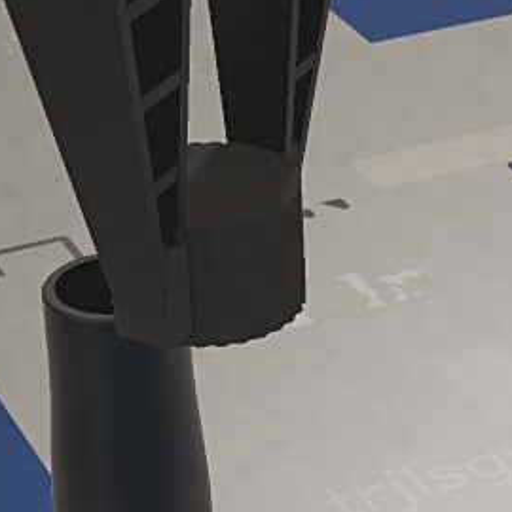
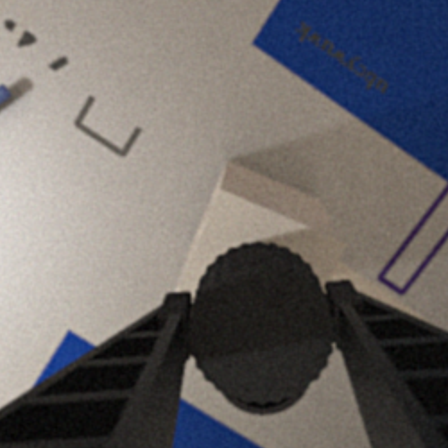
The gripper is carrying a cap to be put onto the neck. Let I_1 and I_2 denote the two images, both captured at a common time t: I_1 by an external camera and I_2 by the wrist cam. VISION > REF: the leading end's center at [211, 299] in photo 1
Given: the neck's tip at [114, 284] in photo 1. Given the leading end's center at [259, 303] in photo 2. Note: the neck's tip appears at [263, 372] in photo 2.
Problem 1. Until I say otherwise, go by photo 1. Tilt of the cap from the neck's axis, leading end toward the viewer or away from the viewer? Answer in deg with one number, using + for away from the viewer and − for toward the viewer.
0
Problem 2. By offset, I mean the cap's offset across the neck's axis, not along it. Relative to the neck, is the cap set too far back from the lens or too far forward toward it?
Too far forward toward the lens, 9.8 mm.
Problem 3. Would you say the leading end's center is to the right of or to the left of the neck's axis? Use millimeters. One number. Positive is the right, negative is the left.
+15.5
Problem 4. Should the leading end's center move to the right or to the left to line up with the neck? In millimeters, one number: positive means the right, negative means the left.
-15.5
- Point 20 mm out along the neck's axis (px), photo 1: [105, 174]
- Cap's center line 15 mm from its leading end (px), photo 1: [205, 216]
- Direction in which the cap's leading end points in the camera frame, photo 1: [0.02, 0.84, 0.54]
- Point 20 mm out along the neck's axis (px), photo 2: [266, 411]
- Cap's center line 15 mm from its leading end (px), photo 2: [260, 326]
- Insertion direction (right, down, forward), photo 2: [0.02, -0.26, 0.96]
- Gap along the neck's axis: 1.6 mm
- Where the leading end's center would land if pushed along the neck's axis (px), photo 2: [258, 301]
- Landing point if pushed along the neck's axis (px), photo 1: [212, 308]
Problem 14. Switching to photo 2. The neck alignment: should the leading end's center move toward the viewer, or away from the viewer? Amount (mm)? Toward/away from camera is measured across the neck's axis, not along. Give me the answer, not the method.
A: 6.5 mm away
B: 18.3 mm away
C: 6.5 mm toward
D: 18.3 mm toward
B
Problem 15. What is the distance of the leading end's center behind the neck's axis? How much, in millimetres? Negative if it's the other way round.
-18.3
